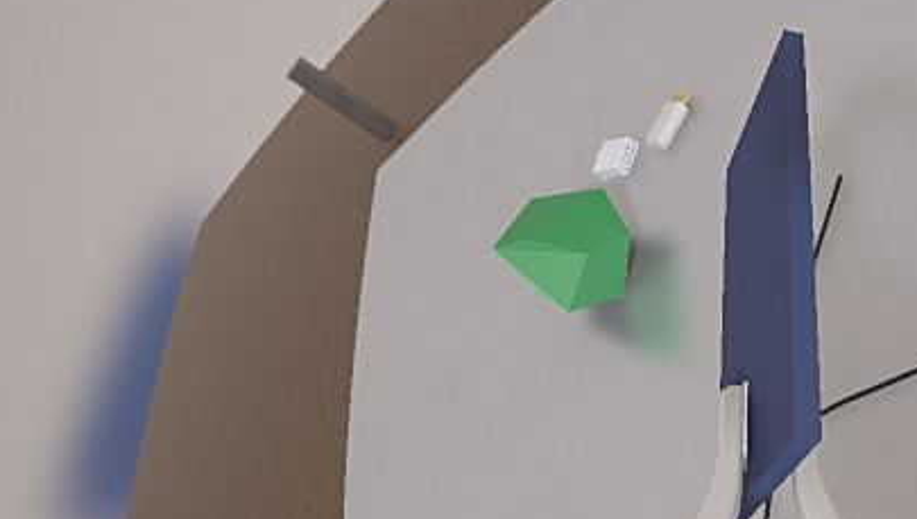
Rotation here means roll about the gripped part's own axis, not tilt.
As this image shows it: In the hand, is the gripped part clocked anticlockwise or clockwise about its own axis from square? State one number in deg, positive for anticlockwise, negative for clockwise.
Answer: -17
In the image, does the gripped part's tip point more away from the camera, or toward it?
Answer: Away
